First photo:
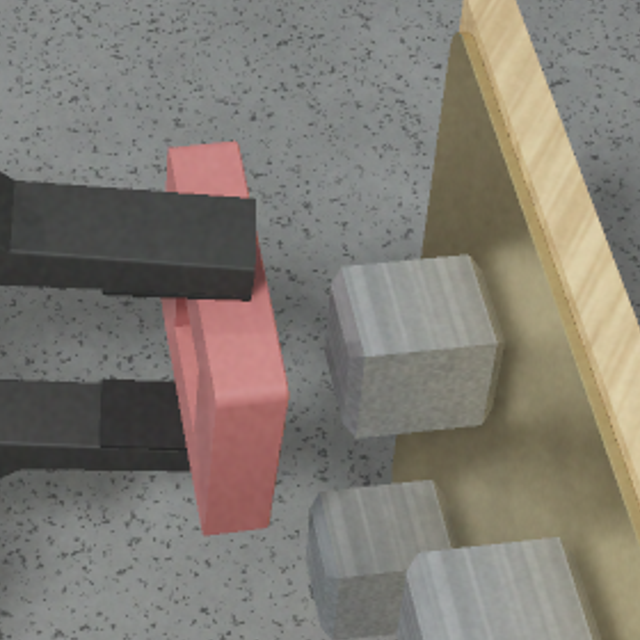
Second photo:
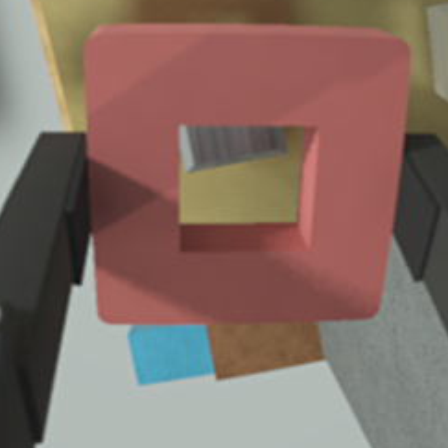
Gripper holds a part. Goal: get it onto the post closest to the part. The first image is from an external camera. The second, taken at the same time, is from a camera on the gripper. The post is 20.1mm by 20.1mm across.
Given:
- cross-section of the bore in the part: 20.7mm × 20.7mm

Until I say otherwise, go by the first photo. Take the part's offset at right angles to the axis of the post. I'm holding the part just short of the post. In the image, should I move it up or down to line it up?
down
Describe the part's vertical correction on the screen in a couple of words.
Move it down
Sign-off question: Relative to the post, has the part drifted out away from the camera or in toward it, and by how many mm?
Out away from the camera, 3 mm
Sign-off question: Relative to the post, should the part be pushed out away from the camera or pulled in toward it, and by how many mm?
In toward the camera, 3 mm
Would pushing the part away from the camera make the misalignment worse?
Yes
